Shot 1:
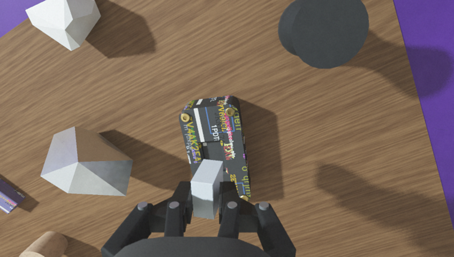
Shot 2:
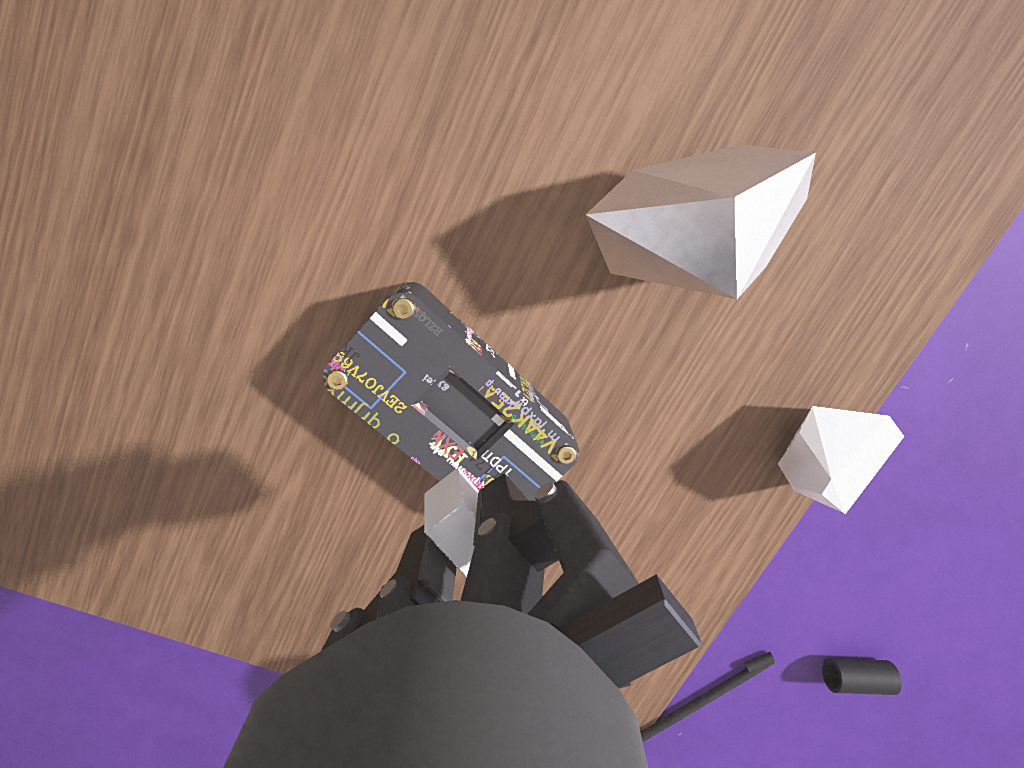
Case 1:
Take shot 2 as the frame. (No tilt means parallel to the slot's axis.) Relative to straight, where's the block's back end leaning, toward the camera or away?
It's leaning toward the camera.

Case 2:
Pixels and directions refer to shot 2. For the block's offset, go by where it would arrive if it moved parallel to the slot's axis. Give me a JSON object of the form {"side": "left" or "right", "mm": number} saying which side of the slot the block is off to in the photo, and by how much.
{"side": "right", "mm": 2.7}

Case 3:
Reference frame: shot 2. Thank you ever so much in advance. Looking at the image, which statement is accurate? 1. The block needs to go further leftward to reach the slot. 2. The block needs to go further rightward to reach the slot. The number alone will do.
1

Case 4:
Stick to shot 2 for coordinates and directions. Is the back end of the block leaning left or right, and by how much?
Right, 5°

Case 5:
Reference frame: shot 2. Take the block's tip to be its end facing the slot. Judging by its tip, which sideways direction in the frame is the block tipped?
Left

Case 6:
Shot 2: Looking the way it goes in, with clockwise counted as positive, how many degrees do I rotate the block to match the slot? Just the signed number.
-9

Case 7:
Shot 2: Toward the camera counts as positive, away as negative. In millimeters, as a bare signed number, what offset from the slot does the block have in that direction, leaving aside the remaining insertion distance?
-12.0

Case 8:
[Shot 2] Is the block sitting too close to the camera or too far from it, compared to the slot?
Too far
